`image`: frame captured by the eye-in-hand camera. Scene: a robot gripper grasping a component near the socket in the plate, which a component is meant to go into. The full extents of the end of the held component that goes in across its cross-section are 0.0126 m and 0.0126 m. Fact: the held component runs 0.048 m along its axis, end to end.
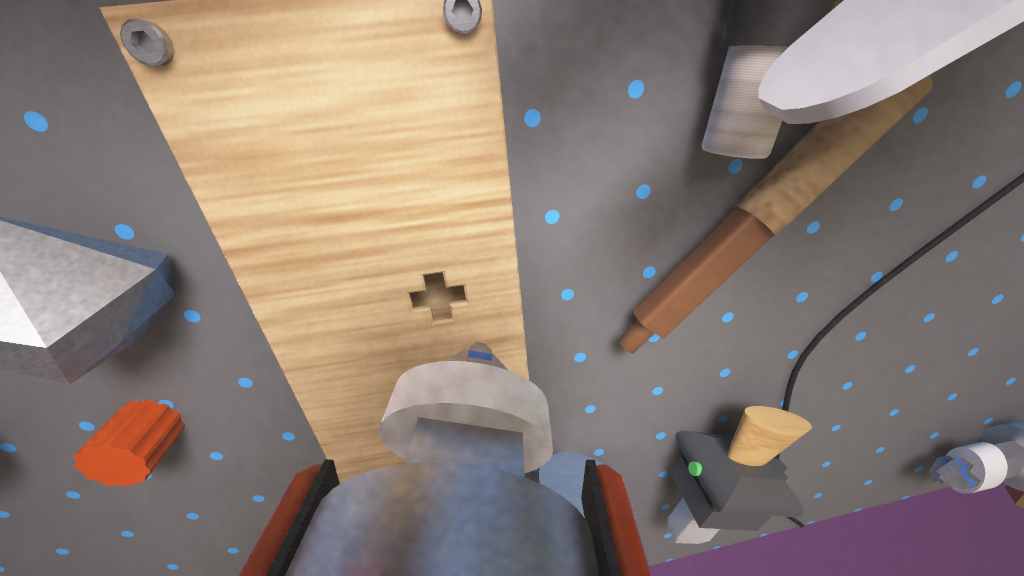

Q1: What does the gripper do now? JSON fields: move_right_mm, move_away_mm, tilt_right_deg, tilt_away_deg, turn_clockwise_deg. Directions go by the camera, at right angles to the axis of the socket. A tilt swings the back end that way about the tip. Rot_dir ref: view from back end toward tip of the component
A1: {"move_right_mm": -8.7, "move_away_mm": 1.4, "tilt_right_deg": 7, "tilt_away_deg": 3, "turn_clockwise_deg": -17}

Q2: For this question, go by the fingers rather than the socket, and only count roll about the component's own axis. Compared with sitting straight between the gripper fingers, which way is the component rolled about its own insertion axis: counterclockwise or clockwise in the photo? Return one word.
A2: clockwise

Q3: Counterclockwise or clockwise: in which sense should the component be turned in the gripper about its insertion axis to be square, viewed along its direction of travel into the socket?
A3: Counterclockwise

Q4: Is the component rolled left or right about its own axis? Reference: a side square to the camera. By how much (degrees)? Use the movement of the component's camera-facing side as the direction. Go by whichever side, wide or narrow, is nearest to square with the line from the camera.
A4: Right, 4°
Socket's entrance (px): (437, 298)
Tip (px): (477, 354)
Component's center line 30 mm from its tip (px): (461, 493)
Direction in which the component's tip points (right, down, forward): [-0.01, -0.44, 0.90]
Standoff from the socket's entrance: 24.0 mm
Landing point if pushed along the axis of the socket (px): (473, 293)
